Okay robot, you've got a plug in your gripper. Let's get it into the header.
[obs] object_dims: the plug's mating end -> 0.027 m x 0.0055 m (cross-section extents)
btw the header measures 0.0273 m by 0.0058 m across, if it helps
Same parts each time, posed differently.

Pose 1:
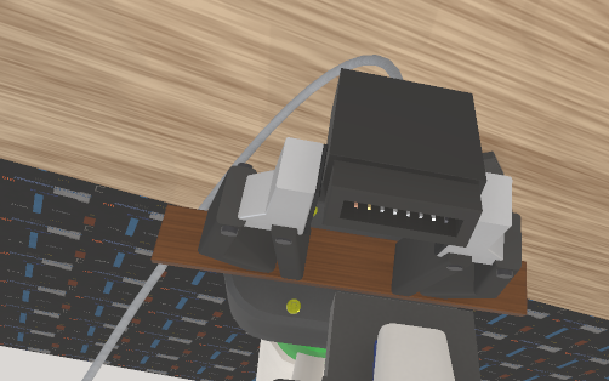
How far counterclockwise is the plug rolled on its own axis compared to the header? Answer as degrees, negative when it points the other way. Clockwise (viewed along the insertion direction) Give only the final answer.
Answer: 0
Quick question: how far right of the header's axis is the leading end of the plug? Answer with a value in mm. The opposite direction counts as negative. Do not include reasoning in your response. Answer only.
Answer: 0
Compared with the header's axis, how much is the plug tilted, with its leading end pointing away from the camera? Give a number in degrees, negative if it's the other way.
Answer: 0
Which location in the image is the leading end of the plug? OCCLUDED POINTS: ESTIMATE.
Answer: [402, 309]
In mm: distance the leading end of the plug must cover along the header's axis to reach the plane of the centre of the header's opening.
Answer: 23 mm

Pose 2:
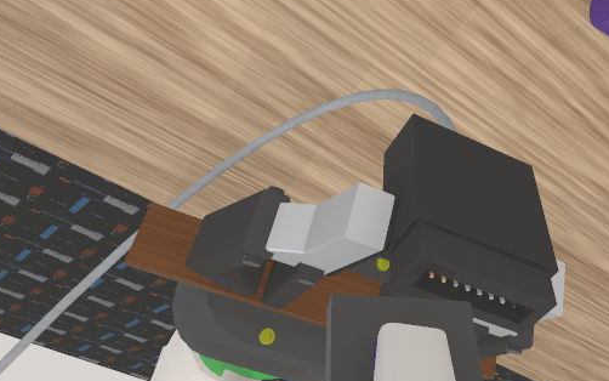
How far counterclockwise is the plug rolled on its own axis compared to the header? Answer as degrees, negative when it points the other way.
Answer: 16
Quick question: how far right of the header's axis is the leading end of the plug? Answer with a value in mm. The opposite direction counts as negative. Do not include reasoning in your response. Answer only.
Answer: -15
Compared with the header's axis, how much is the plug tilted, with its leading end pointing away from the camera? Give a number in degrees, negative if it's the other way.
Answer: -7
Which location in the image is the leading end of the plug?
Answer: [399, 304]
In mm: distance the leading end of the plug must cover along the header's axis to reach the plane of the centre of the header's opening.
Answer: 8 mm
